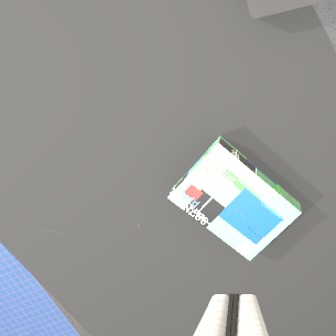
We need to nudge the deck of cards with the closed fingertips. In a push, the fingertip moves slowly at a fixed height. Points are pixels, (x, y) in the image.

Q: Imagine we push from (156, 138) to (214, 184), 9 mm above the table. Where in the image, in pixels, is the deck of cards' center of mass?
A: (235, 200)

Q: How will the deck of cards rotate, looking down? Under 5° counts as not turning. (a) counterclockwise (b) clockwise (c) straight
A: c
